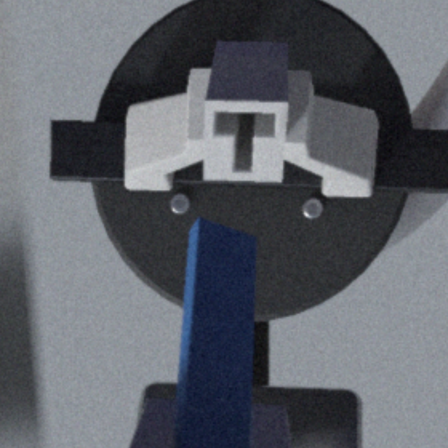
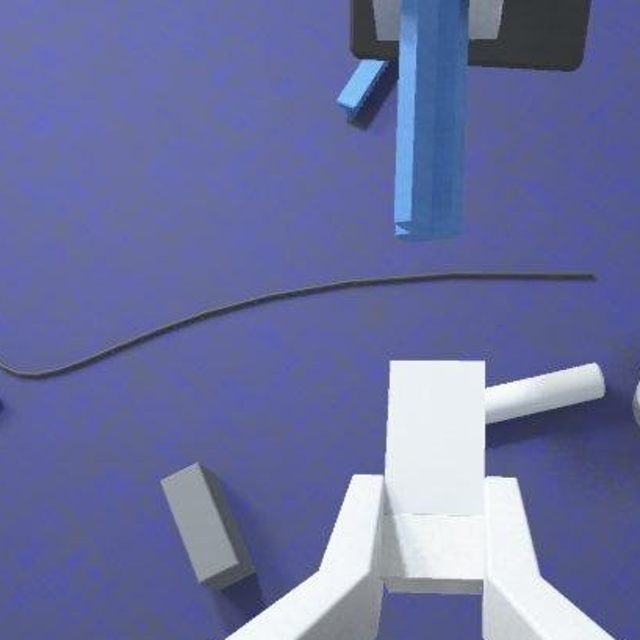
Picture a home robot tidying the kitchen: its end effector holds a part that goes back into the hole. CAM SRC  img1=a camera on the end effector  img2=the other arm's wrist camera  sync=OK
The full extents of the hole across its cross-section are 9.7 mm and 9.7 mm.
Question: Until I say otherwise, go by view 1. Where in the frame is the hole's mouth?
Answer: (244, 142)

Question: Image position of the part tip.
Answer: (214, 242)

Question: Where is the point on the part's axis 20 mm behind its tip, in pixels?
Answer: (207, 353)

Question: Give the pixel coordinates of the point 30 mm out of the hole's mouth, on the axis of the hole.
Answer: (235, 232)

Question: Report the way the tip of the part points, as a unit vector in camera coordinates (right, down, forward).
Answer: [0.08, -0.88, 0.46]

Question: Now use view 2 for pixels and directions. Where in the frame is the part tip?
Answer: (418, 234)

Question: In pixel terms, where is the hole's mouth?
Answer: (438, 380)

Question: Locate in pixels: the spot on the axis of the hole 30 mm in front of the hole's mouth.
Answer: (443, 206)

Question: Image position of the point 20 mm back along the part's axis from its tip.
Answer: (422, 95)

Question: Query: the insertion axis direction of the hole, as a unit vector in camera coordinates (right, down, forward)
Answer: [-0.03, 0.95, -0.30]

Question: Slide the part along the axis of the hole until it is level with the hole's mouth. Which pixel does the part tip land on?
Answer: (413, 358)

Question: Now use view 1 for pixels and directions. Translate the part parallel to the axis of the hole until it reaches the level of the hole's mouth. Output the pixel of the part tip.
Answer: (222, 183)

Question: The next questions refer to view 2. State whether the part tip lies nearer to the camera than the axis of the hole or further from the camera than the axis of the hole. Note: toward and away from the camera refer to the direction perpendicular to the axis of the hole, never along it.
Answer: nearer

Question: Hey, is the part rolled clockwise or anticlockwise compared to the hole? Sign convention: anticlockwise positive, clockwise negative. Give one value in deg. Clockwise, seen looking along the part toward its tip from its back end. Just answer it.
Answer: -25

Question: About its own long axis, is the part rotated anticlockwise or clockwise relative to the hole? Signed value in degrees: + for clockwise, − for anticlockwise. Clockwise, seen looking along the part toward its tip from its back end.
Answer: 25

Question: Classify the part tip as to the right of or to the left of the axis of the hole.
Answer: left

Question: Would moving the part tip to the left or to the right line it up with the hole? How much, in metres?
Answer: 0.0037 m right

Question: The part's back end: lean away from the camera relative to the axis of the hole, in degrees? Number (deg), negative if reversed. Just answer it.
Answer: -20

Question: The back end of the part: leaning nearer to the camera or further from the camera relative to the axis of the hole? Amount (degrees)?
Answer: 20° nearer
